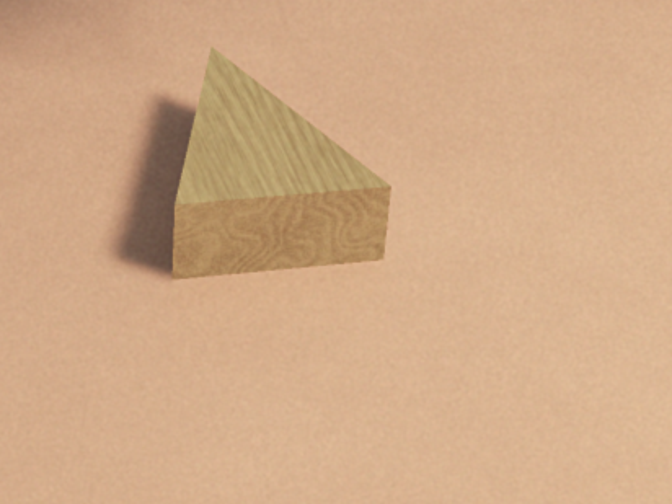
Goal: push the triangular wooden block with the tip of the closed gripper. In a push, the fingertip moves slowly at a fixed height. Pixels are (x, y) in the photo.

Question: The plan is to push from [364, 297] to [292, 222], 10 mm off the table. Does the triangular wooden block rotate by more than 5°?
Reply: No
